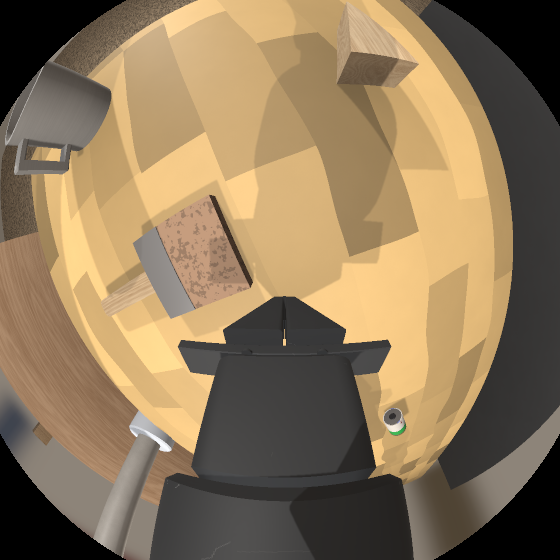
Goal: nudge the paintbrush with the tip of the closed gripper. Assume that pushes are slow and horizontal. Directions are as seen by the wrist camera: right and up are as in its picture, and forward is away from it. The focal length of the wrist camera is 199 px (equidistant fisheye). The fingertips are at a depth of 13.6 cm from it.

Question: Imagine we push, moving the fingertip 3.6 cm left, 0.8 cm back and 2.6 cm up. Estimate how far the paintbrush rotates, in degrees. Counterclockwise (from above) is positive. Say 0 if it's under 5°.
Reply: 10
